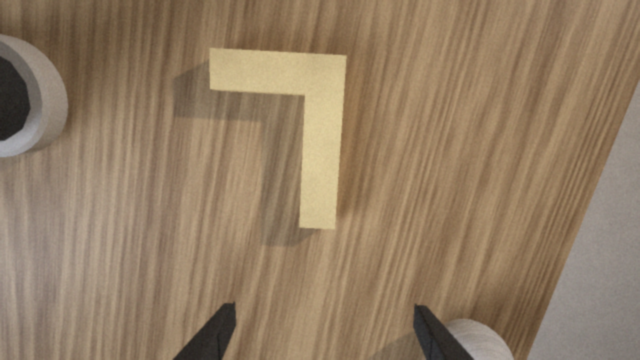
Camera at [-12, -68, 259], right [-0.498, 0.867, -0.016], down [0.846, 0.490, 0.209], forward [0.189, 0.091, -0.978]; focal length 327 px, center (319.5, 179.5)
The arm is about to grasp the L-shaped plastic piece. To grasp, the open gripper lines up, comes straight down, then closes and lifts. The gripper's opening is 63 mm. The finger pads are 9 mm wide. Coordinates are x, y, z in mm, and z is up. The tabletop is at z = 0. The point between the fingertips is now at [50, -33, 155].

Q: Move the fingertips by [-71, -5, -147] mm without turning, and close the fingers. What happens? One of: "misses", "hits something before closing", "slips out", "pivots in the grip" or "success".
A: hits something before closing
